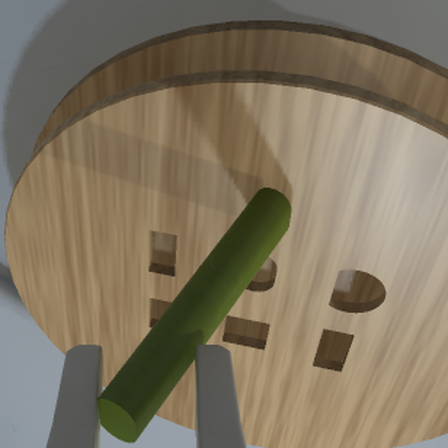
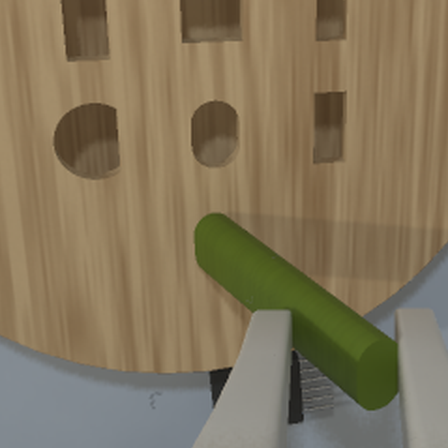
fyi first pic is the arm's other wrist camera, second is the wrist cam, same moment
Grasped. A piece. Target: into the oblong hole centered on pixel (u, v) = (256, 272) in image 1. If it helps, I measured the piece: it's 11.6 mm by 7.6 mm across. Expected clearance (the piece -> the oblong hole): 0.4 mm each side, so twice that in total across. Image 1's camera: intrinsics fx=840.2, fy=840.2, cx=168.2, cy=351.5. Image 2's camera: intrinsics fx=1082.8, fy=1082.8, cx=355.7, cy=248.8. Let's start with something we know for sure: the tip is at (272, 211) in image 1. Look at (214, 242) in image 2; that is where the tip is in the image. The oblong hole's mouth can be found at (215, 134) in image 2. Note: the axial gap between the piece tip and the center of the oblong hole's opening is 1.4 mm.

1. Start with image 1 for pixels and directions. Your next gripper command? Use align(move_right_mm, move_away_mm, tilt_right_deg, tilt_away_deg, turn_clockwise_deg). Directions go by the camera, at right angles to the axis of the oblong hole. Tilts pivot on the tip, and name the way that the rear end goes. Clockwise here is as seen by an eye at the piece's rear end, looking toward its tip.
align(-0.4, 20.0, 18, -2, 2)
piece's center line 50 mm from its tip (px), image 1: (129, 403)
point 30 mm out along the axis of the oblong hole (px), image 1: (229, 388)
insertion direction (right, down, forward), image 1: [0.23, -0.79, 0.56]
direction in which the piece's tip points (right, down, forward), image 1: [0.52, -0.70, 0.48]
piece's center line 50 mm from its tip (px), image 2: (364, 362)
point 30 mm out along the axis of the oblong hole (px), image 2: (242, 201)
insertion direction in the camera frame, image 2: [-0.25, -0.42, 0.87]
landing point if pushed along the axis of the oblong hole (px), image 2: (213, 239)
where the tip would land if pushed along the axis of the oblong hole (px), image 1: (273, 206)
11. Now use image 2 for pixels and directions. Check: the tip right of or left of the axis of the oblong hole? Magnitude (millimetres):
left, 7 mm
